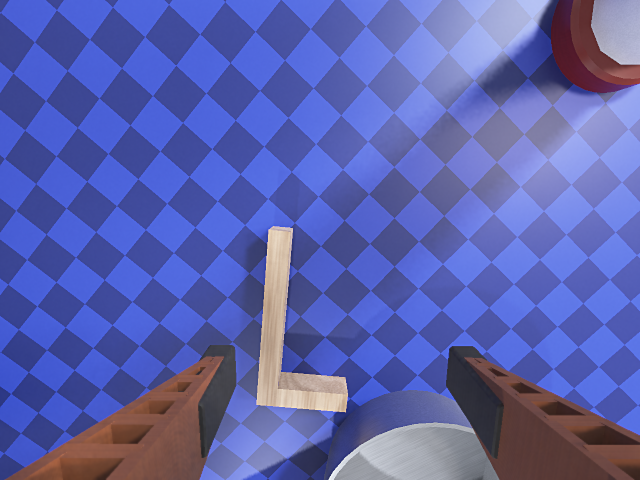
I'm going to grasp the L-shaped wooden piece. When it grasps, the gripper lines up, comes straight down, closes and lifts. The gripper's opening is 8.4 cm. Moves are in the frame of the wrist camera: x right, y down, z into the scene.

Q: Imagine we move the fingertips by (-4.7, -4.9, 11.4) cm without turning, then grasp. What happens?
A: It's held firmly, and lifts cleanly.

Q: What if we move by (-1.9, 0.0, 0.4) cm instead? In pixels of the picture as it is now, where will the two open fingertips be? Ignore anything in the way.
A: (192, 361) and (395, 362)

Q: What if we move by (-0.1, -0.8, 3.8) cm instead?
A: (254, 318) and (413, 319)

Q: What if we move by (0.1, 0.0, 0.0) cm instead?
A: (237, 365) and (448, 366)

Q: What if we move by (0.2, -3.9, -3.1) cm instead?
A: (212, 278) and (498, 280)

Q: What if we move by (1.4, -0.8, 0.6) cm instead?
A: (274, 340) and (475, 341)

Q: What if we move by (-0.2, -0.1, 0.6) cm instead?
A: (234, 356) and (435, 357)

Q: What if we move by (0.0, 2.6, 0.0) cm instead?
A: (236, 430) and (446, 431)
